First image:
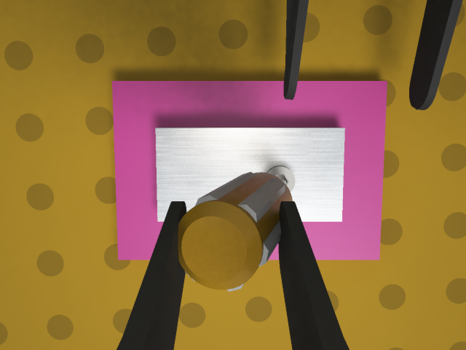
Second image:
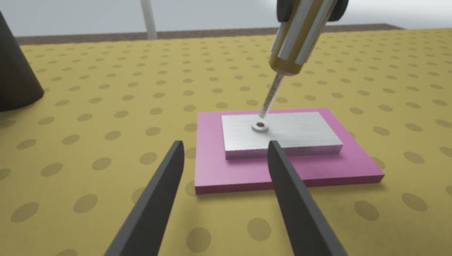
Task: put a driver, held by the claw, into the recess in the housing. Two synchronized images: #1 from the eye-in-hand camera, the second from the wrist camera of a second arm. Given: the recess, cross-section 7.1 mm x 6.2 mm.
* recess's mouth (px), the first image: (279, 181)
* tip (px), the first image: (280, 184)
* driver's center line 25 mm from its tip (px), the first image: (270, 195)
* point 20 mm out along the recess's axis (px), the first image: (284, 188)
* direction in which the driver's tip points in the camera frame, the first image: [0.27, -0.14, 0.95]
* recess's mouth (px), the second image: (260, 124)
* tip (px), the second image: (261, 116)
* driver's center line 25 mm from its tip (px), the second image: (274, 88)
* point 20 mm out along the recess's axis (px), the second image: (263, 102)
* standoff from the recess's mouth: 7 mm
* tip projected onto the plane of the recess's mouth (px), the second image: (260, 124)
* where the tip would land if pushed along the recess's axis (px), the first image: (279, 182)
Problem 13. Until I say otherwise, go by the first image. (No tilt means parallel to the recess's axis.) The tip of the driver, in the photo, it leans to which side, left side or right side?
right
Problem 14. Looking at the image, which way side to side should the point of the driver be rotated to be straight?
Left
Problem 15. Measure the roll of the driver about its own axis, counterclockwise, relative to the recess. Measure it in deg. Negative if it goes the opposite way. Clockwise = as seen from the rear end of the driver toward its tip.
-19
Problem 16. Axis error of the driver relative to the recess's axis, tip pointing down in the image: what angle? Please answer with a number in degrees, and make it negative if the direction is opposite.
-1
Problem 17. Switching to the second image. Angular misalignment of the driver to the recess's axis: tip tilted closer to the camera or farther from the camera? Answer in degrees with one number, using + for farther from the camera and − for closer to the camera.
-5
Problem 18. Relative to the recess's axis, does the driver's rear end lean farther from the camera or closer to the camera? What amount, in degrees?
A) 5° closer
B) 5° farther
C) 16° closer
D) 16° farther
B
